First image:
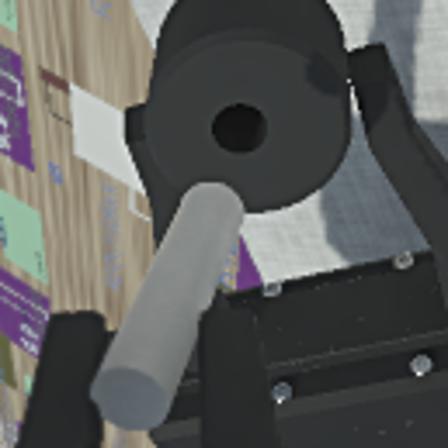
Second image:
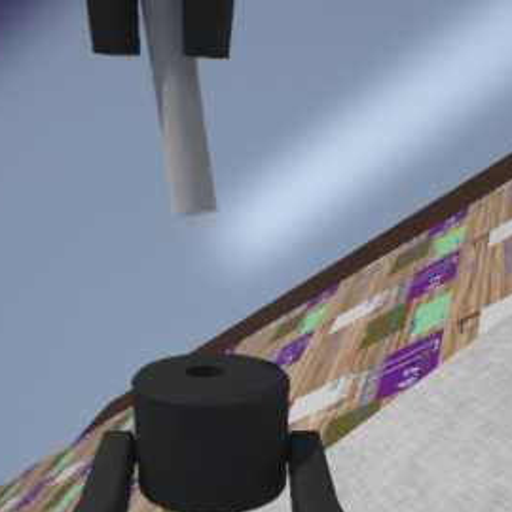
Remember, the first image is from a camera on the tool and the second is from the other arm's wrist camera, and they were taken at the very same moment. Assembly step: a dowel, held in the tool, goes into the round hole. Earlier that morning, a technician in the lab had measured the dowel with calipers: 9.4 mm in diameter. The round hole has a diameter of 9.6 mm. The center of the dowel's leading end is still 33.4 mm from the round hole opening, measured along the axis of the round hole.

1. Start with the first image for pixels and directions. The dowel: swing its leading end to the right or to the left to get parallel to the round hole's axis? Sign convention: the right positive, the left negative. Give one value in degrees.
-10
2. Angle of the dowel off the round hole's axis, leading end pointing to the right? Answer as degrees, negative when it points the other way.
10
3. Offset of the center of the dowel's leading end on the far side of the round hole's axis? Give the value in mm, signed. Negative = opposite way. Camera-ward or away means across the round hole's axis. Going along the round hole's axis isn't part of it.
-5
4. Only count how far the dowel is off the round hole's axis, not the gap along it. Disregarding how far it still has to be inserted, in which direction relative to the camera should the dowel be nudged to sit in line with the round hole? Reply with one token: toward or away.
away
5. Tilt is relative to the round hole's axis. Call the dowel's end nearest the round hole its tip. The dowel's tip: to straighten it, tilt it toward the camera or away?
Toward, by 4°.
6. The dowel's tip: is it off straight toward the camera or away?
Away, by 4°.
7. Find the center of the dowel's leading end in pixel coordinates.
[213, 210]
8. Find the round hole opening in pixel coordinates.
[239, 129]
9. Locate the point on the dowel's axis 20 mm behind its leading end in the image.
[182, 280]
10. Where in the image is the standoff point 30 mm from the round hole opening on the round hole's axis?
[235, 226]
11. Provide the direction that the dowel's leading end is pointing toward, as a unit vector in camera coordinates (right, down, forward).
[0.22, -0.59, 0.78]
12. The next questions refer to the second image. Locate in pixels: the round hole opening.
[205, 371]
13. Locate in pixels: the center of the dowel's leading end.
[196, 213]
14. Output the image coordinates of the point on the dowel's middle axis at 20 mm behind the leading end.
[180, 111]
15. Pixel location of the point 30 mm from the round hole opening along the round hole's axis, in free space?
[202, 233]
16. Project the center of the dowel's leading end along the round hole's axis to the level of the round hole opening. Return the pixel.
[200, 364]
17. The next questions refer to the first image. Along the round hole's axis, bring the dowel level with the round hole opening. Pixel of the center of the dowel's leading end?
[221, 102]
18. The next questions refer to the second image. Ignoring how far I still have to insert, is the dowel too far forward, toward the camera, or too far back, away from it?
It's too far back.
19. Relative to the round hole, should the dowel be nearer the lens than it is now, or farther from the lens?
Nearer
